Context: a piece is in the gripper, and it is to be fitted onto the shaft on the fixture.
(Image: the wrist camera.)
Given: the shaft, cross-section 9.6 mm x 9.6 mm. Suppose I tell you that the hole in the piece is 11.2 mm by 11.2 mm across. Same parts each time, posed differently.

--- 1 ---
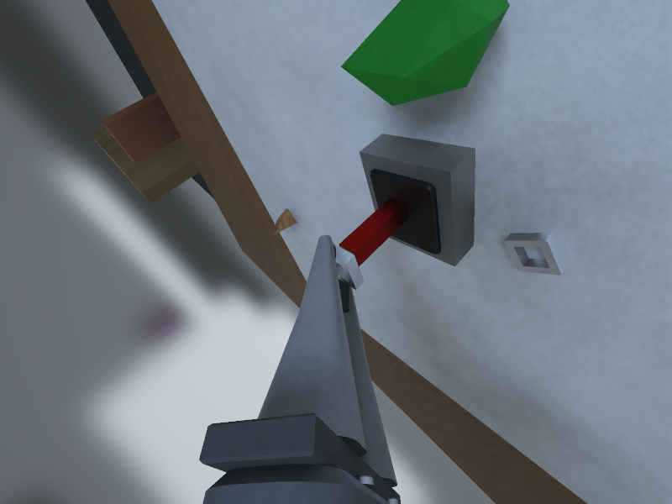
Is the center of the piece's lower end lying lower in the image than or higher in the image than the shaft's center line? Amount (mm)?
Lower, 0.5 mm
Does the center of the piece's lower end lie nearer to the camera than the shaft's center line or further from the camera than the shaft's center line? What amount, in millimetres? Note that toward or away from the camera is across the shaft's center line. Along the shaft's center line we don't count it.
Nearer, 0.7 mm
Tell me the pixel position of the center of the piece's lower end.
(345, 260)

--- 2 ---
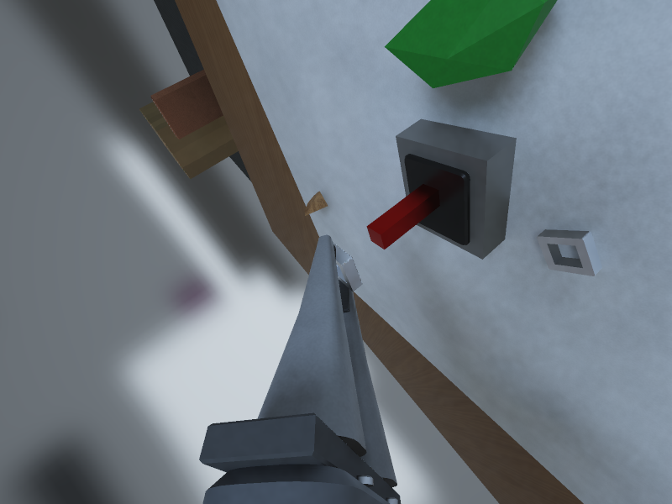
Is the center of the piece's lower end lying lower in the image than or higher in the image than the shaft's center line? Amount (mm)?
0.0 mm
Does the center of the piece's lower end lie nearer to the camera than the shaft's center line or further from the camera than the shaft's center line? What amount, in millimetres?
0.0 mm
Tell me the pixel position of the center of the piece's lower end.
(345, 261)

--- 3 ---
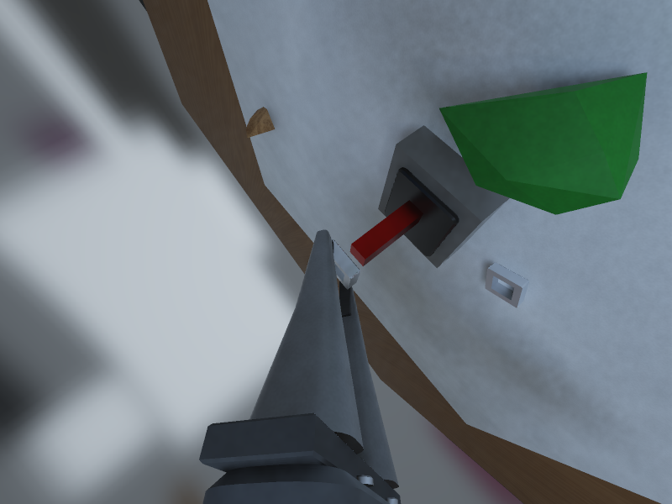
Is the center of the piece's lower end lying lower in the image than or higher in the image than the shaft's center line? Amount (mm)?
Higher, 1.2 mm
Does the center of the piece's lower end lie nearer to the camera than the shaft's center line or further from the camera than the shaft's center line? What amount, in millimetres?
Nearer, 4.3 mm
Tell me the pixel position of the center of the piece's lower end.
(345, 261)

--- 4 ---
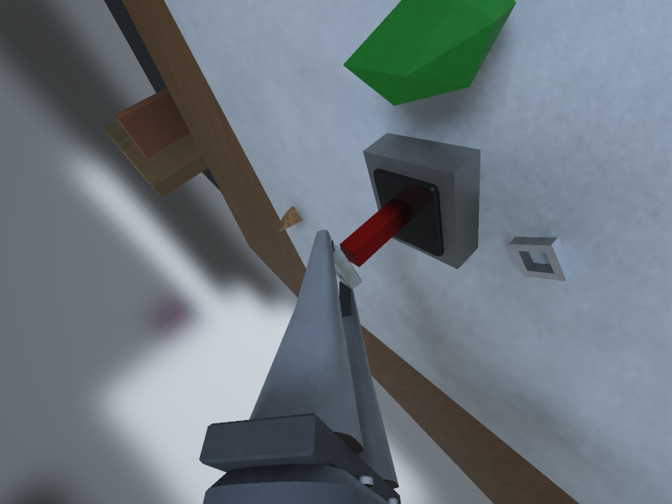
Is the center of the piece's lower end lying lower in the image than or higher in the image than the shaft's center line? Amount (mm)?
Lower, 0.7 mm
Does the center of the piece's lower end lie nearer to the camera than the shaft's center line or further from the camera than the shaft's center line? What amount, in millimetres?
Nearer, 0.3 mm
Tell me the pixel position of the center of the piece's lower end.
(345, 261)

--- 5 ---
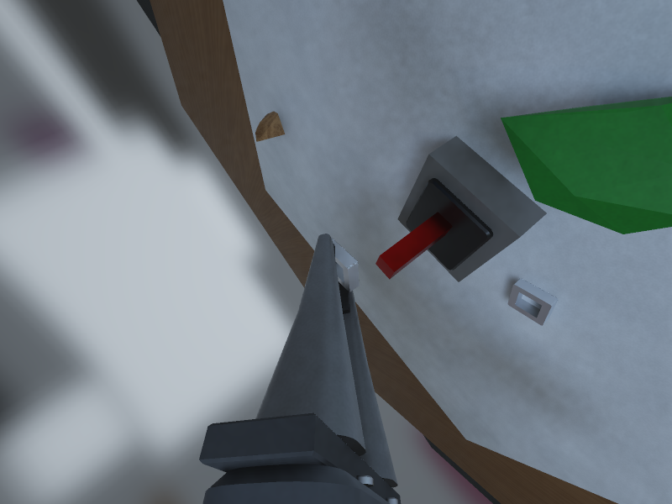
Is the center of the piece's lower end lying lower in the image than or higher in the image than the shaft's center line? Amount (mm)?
Higher, 12.5 mm
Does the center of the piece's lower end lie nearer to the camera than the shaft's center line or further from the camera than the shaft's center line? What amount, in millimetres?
Further, 3.0 mm
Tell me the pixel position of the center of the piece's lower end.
(345, 261)

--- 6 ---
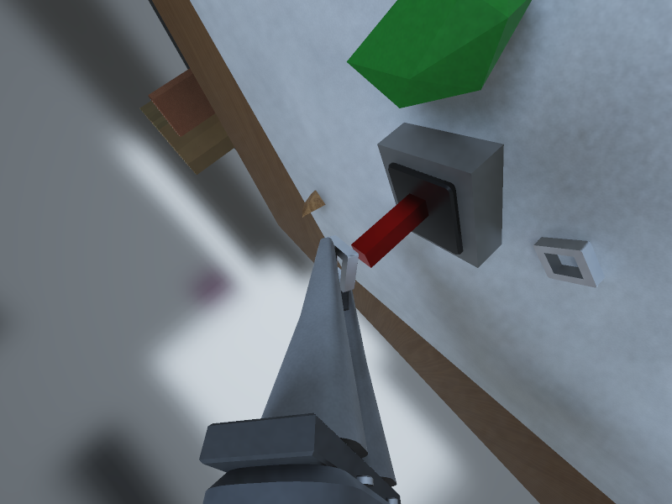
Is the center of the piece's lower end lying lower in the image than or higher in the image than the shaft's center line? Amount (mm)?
Higher, 3.0 mm
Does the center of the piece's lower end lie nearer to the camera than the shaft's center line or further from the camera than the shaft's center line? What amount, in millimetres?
Further, 2.7 mm
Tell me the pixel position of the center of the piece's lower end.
(344, 261)

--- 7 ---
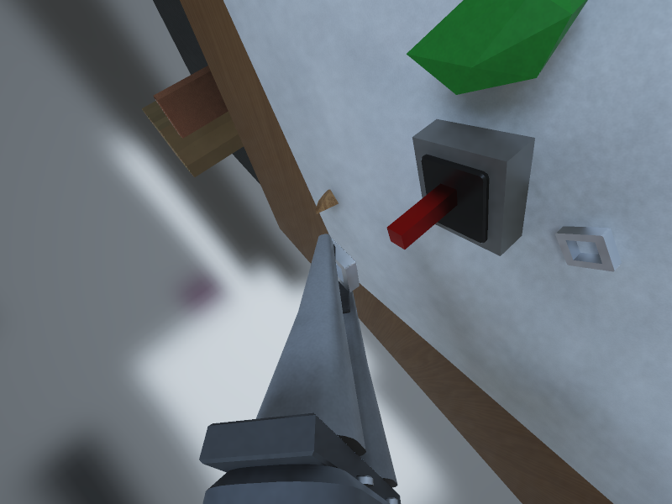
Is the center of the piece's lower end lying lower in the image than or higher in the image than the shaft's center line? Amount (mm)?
Higher, 6.3 mm
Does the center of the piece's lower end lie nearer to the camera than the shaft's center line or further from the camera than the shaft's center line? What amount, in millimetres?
Nearer, 2.3 mm
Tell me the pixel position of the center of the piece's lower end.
(345, 261)
